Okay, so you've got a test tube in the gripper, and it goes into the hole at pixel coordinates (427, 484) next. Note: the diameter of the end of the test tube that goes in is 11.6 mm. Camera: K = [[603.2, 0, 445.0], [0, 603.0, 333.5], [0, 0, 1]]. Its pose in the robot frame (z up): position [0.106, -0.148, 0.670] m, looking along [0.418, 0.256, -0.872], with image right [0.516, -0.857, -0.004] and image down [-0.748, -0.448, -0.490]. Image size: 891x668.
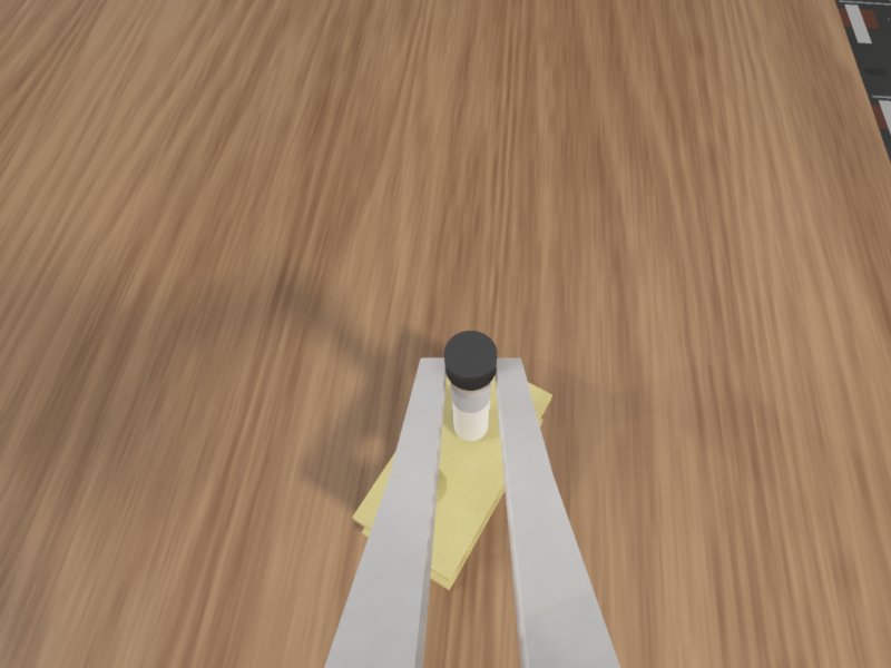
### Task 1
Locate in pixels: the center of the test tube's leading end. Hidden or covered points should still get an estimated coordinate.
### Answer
(470, 425)

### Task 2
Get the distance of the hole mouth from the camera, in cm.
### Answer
20.2 cm

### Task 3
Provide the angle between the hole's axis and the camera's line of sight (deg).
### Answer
15°

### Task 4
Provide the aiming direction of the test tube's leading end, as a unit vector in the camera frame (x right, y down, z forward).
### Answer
[0.04, 0.48, 0.87]

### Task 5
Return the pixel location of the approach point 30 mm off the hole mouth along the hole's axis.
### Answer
(423, 456)

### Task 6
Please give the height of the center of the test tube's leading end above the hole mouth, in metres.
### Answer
0.0019 m

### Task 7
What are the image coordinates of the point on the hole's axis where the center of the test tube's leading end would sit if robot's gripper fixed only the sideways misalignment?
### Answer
(426, 483)

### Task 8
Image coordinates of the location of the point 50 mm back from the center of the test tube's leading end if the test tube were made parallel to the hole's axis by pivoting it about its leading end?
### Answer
(476, 358)

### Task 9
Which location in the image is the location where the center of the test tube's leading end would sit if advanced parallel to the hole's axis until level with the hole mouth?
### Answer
(470, 427)

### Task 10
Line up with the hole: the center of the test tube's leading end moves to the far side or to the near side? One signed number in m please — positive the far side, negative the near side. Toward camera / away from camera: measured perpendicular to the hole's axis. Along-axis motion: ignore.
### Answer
-0.0198

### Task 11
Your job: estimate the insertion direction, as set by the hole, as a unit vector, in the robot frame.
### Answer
[0.00, 0.00, -1.00]

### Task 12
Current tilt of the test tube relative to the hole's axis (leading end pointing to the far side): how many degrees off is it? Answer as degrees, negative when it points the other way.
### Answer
0

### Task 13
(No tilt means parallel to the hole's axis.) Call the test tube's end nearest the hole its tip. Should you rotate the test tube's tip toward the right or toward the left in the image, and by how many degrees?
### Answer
Toward the left, 2°

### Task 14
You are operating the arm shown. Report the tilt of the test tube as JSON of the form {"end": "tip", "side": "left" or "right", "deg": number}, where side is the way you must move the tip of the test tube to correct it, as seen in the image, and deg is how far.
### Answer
{"end": "tip", "side": "left", "deg": 2}

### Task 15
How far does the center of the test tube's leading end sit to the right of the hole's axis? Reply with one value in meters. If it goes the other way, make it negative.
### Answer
0.0144

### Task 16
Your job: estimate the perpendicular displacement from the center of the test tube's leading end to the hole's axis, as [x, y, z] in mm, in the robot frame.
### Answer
[-24.4, 2.3, 0.0]

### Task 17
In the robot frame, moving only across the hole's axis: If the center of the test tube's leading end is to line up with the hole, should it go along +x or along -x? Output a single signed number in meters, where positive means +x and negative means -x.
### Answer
-0.0244

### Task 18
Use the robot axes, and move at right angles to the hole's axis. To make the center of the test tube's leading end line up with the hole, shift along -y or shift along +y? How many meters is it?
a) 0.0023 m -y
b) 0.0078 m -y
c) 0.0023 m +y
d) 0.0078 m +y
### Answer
c
